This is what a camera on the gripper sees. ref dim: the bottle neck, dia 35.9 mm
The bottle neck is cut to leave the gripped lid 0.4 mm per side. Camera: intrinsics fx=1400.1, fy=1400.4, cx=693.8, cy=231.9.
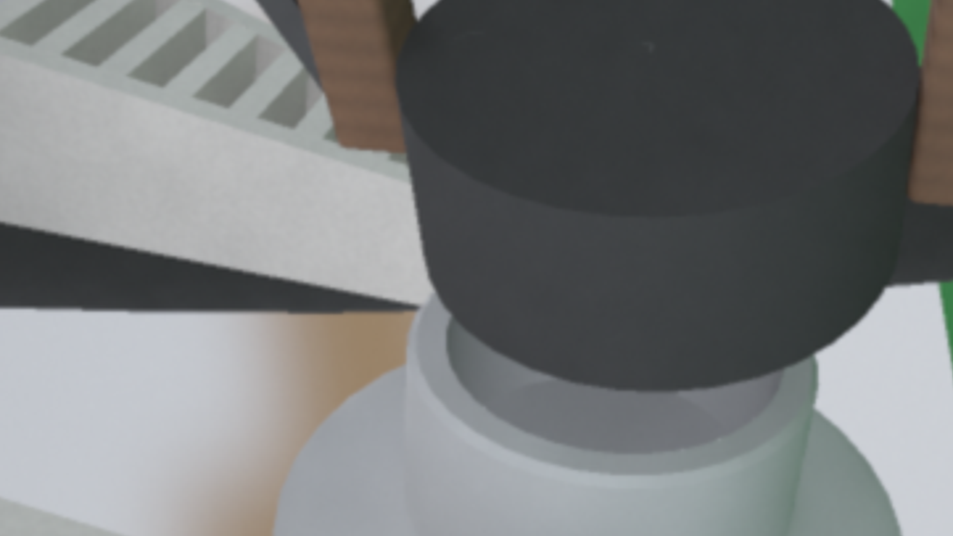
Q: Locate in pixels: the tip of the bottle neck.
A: [616, 342]
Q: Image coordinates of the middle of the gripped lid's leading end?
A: [661, 223]
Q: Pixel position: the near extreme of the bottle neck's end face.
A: [598, 473]
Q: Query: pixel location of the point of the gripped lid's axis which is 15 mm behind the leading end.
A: [658, 77]
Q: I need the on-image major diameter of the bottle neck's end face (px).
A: 396 px
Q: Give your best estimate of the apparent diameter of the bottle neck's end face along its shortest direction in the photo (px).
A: 235 px
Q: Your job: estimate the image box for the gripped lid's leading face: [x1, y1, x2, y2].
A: [424, 91, 898, 394]
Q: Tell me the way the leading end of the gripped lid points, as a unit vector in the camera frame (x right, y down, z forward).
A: [0.00, 0.77, 0.64]
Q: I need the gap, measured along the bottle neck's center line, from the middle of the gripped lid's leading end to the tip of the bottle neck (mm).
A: 9.9 mm
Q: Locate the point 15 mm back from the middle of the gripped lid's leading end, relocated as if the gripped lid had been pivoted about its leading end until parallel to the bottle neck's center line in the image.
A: [681, 65]
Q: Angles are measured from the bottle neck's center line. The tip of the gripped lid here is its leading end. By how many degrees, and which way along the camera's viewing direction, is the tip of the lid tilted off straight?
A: 8° away from the camera
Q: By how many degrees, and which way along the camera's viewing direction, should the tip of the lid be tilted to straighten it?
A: 8° toward the camera
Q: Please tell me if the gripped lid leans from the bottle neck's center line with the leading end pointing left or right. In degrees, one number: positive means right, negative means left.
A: 7
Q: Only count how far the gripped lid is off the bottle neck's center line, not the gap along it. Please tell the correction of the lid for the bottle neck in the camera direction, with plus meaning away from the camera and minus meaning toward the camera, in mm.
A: -4.5 mm
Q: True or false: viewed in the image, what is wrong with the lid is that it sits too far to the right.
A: True
